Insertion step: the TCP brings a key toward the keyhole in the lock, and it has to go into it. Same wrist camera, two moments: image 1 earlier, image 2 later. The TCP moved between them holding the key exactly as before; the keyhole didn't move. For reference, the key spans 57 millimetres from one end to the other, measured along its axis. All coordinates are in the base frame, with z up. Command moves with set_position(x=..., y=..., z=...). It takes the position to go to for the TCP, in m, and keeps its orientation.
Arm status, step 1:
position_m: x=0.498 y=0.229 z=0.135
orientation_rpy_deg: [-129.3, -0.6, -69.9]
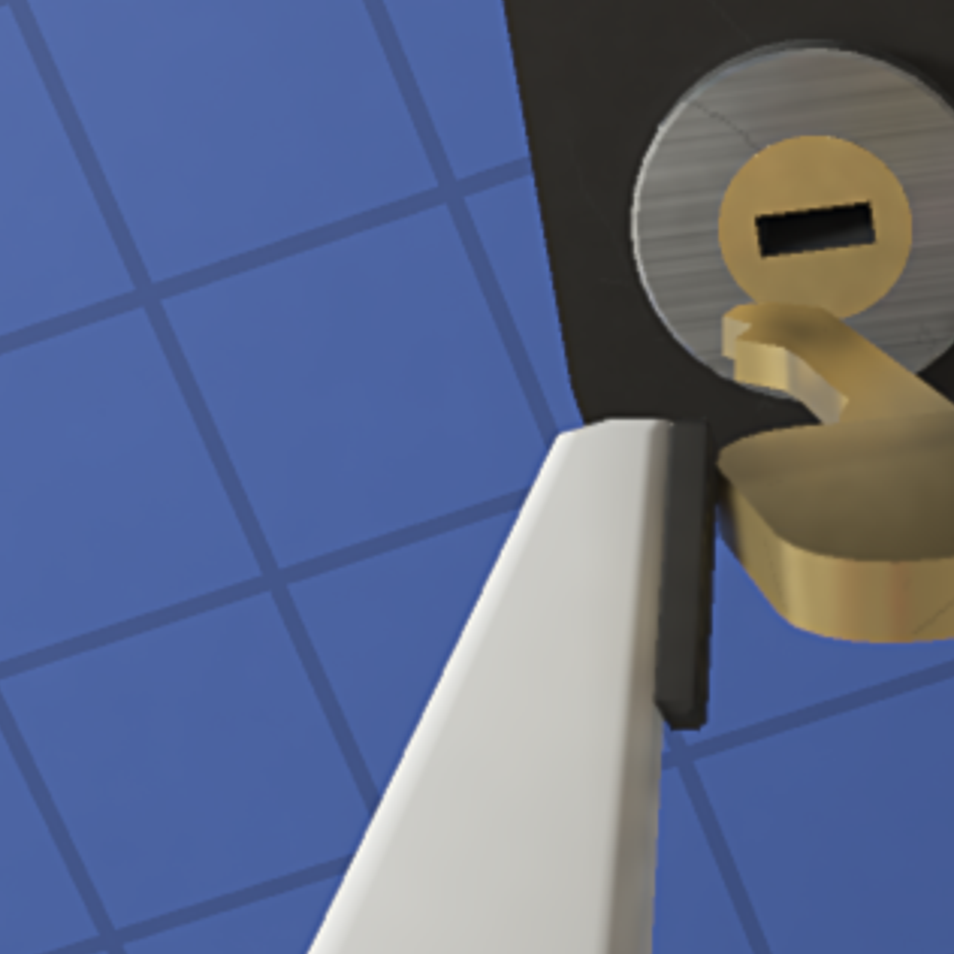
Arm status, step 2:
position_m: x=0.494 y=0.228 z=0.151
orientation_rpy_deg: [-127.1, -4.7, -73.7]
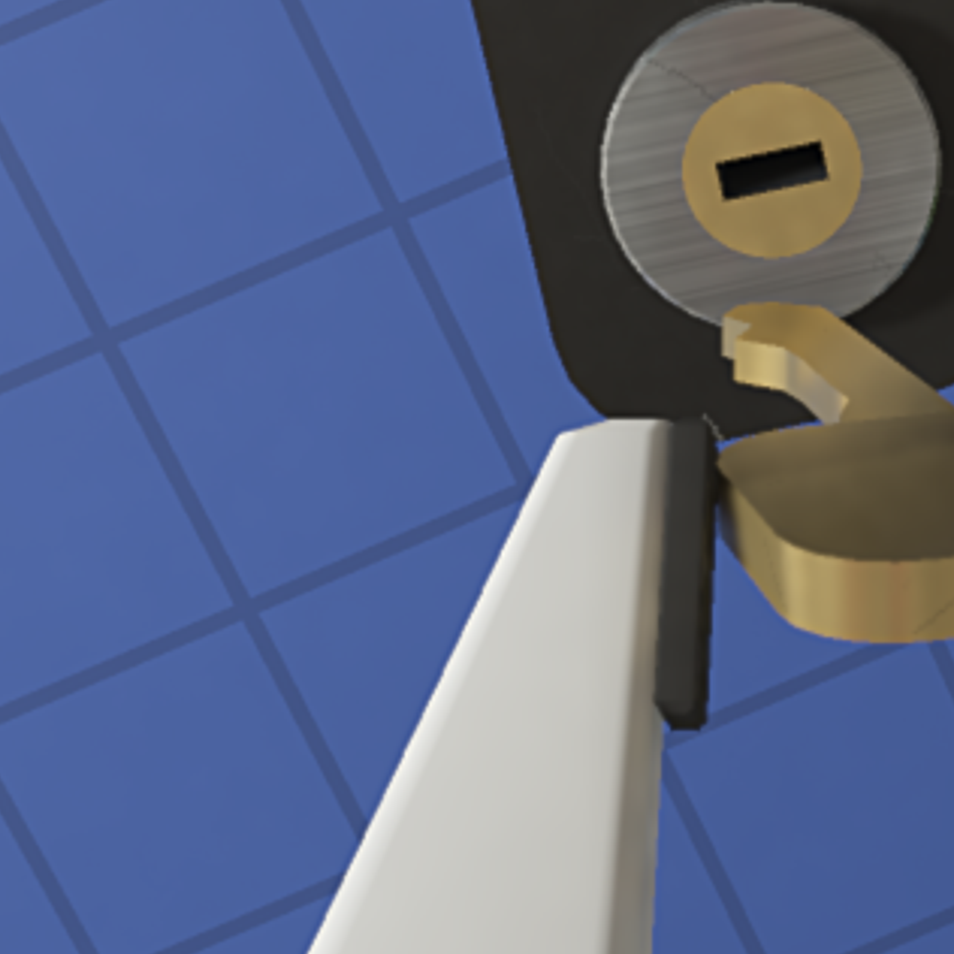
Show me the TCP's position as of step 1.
x=0.498 y=0.229 z=0.135
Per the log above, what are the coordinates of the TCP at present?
x=0.494 y=0.228 z=0.151
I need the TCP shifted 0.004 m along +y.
set_position(x=0.494, y=0.232, z=0.151)
